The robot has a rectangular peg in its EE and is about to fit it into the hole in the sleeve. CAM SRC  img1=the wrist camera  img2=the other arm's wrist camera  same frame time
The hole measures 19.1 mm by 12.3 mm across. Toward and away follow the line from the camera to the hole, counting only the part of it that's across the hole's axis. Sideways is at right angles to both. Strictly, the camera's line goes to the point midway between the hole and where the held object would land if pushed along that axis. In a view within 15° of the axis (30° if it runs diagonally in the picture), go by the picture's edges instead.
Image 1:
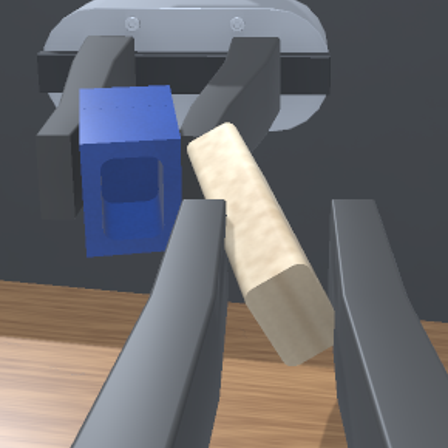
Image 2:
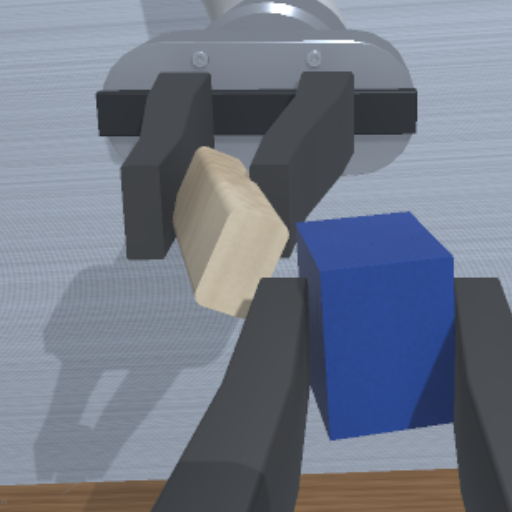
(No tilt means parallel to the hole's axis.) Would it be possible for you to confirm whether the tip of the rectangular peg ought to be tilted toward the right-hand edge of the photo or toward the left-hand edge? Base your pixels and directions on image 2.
It ought to be tilted toward the left-hand edge.

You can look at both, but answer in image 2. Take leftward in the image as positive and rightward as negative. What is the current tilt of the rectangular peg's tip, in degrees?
-3°

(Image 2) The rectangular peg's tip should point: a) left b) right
a

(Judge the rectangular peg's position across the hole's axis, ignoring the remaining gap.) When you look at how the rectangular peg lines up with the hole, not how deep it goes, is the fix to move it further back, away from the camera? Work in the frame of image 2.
Yes

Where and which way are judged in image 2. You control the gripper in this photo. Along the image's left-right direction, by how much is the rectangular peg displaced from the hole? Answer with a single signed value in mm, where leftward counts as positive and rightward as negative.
+15.8 mm

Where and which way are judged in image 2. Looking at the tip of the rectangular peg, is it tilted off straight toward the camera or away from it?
Away

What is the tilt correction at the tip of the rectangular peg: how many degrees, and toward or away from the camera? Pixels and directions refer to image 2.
3° toward the camera

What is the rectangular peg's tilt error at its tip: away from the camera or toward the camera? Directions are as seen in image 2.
The tip is off by 3° away from the camera.
